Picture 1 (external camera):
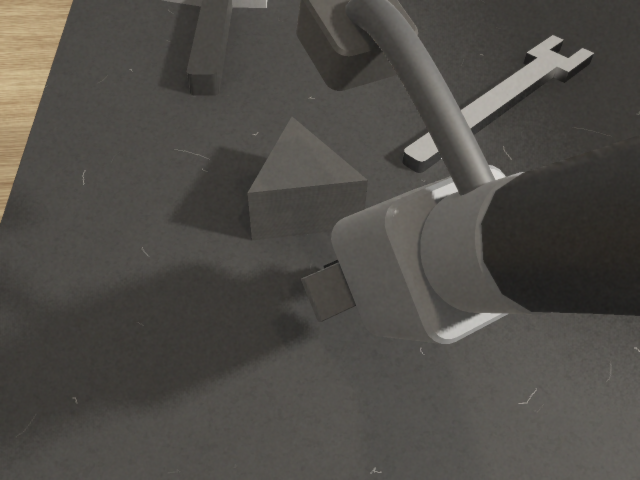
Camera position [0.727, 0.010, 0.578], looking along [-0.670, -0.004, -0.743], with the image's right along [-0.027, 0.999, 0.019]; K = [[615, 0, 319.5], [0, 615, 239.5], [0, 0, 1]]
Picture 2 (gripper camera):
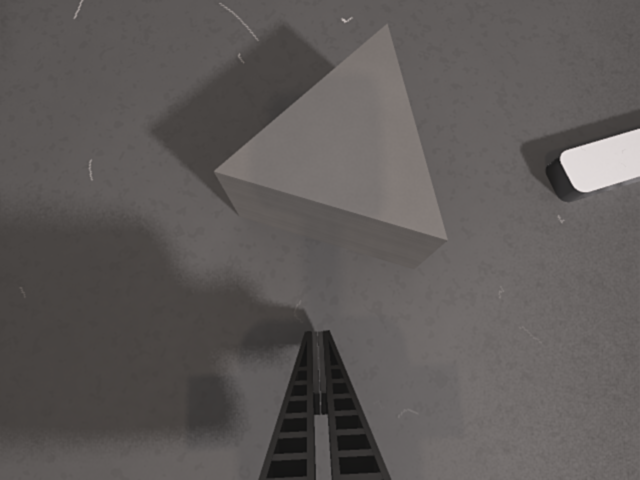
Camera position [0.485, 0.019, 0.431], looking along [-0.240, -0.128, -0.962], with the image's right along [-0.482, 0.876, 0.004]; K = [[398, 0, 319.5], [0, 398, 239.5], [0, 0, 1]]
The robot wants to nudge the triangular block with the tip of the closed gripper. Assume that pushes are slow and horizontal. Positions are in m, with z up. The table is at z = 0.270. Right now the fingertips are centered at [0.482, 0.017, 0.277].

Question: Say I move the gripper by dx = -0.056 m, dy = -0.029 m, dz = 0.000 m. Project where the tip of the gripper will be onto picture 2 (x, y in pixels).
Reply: [321, 186]

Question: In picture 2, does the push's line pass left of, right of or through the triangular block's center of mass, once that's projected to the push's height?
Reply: Left of it

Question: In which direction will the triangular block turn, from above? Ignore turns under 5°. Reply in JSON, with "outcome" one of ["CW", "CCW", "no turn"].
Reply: {"outcome": "CW"}
